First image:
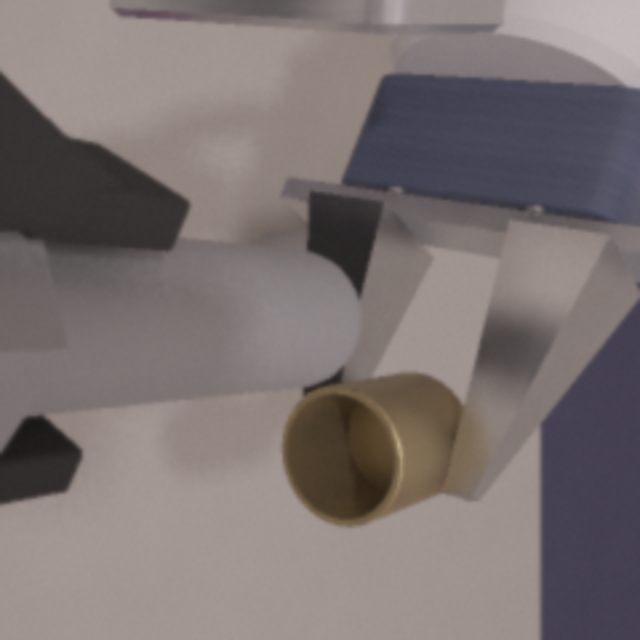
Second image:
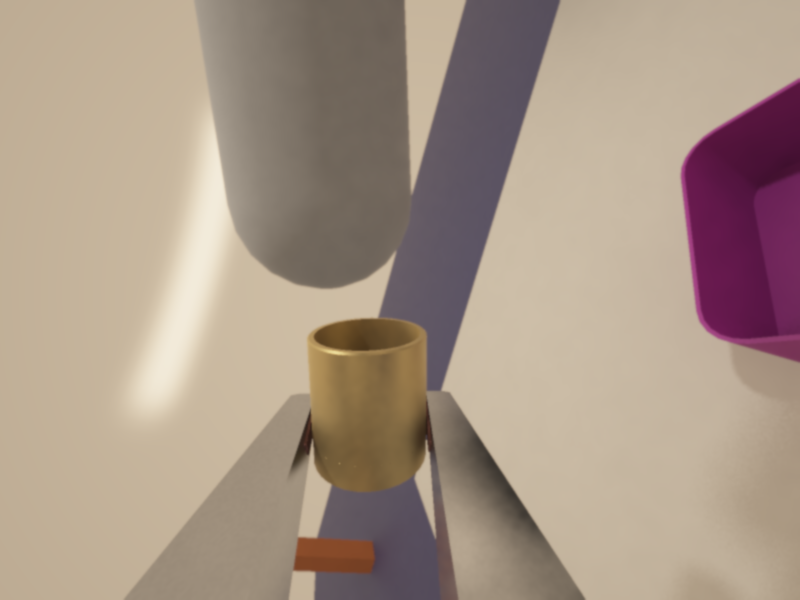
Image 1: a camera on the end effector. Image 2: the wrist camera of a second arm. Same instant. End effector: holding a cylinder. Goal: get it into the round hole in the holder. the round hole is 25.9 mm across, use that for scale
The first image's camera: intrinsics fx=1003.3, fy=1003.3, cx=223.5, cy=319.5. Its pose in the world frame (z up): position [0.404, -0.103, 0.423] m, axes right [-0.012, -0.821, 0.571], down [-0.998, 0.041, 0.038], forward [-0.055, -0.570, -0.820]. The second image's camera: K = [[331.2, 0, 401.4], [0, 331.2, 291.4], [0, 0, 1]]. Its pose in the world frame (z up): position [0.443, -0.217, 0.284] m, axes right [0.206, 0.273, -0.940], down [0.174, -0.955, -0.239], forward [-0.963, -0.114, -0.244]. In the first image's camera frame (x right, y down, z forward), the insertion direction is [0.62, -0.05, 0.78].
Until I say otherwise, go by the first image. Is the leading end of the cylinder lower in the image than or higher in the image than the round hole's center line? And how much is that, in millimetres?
Higher, 26.6 mm
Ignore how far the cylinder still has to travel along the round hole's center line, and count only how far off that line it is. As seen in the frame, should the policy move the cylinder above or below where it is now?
Below
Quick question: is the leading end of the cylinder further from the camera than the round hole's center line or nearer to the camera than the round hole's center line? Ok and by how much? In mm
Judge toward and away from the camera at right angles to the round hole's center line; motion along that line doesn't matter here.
Nearer, 14.5 mm
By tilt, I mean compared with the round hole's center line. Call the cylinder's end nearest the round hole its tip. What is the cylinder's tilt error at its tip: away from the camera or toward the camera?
The tip is off by 3.3° away from the camera.
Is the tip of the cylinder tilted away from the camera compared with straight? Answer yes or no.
yes
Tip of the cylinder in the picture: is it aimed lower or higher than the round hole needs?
lower
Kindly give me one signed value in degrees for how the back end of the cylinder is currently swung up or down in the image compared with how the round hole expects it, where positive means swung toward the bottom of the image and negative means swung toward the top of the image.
-2.3°
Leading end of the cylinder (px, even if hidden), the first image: [326, 319]
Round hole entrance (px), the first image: [338, 456]
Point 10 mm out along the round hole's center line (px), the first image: [311, 464]
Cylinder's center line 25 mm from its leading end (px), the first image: [249, 318]
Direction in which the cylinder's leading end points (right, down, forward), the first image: [0.59, 0.00, 0.81]
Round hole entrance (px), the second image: [367, 332]
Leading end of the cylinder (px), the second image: [332, 285]
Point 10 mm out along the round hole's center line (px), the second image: [366, 292]
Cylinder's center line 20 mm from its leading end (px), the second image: [318, 138]
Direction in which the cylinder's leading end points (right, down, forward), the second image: [0.04, 0.97, 0.24]
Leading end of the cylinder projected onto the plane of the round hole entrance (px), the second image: [336, 390]
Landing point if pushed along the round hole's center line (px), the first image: [371, 314]
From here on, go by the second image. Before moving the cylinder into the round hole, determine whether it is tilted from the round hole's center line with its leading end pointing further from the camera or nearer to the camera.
Further
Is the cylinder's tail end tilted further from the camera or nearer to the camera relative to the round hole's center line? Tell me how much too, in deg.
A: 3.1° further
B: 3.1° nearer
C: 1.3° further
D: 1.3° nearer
B
